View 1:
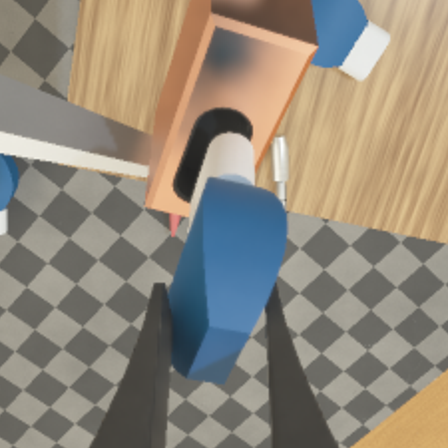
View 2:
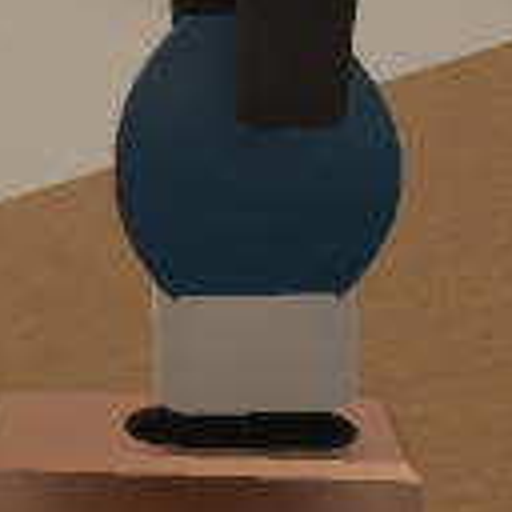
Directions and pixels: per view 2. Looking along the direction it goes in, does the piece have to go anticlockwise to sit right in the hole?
No

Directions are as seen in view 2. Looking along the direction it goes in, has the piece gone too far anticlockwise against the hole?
Yes

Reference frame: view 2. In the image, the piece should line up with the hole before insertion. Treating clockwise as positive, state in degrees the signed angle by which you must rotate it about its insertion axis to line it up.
+3°

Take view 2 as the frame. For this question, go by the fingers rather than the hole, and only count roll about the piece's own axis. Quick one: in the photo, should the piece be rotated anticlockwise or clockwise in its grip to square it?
It should be rotated anticlockwise in its grip.

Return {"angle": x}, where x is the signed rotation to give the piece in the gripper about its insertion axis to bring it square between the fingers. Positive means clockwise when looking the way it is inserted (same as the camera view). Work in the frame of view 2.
{"angle": -19}

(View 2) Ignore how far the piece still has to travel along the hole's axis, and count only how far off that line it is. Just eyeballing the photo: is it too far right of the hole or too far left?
It's too far right.

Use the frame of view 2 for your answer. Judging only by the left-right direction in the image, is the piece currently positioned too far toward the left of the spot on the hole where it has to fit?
No

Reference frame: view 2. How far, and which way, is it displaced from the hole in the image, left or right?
2.0 mm right

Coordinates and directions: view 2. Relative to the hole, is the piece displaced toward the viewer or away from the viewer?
Away from the viewer

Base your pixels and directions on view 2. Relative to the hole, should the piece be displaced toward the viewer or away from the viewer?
Toward the viewer
